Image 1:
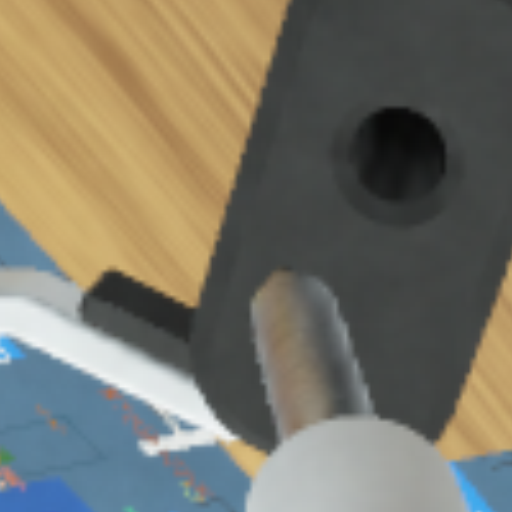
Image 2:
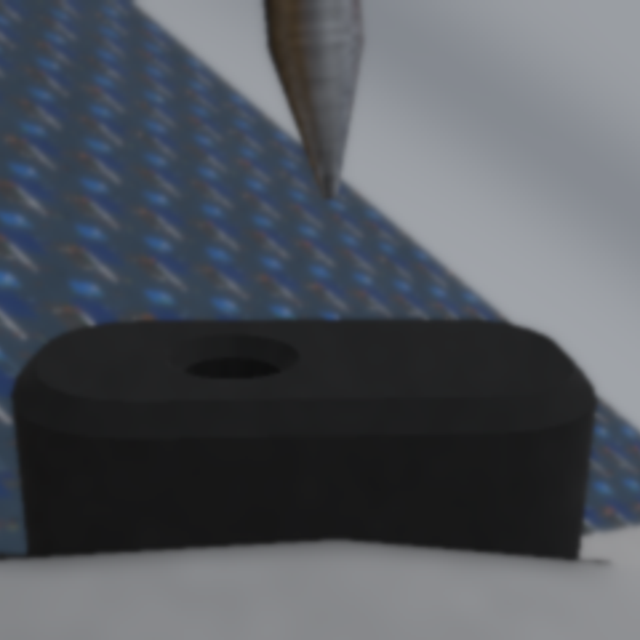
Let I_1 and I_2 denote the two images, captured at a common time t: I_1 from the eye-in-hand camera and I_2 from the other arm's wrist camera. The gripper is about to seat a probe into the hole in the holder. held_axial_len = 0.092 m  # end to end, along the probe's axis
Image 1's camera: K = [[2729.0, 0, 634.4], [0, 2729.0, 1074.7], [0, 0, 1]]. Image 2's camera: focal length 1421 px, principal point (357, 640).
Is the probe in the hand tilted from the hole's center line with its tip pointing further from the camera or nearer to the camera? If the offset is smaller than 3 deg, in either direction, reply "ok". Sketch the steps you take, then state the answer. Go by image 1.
Tip at (282, 273)
30 mm back along its center line: (341, 476)
If it were straight, that would be at (213, 493)
The difference has a component of 48.5 px nearer to the camera
At about 19.26 px/mm, that's 48.5 / 19.26 = 2.5 mm
Its tail end leans asin(2.5 / 30) = 5° that way, so its tip points further from the camera
Answer: further
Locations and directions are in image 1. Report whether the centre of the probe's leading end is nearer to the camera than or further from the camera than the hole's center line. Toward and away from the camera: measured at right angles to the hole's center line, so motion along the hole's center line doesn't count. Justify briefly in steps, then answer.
Image 1: tip at (282, 273), hole at (397, 161)
Image 2: tip at (330, 199), hole at (231, 355)
Let g be the gap along the axis, d the offset away from image 1's camera, and s the offset to the right in image 1
s ≈ -4.6 mm
In image 1 it looks 7.6 mm out along the axis: 0.31 g + 0.95 d + 0.04 s = 7.6
In image 2 it looks 8.0 mm out along the axis: 0.95 g + 0.02 d + 0.32 s = 8.0
Solving: g = 9.9 mm, d = 5.0 mm
Answer: further
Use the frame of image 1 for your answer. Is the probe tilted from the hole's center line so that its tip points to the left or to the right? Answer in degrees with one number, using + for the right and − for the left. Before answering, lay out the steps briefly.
Tip at (282, 273)
30 mm back along its center line: (341, 476)
If it were straight, that would be at (213, 493)
The difference has a component of 119.0 px to the right
At about 21.29 px/mm, that's 119.0 / 21.29 = 5.6 mm
Its tail end leans asin(5.6 / 30) = 11° that way, so its tip points to the left
Answer: -11
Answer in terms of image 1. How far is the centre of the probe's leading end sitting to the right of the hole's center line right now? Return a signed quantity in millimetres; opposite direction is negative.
-4.6
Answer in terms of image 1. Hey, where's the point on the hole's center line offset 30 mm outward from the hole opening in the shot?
(352, 350)
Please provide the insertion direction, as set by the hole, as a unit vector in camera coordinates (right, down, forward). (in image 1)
[0.00, -0.59, 0.81]
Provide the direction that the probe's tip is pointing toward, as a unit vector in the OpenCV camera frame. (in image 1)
[-0.20, -0.56, 0.80]
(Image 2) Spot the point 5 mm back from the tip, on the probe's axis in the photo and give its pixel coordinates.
(320, 97)
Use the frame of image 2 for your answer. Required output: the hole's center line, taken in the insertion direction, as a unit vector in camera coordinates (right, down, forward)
[-0.02, 0.87, 0.50]
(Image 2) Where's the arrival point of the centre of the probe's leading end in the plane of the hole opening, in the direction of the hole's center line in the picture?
(327, 380)
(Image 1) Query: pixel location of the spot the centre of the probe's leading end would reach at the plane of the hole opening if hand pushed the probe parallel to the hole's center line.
(300, 216)
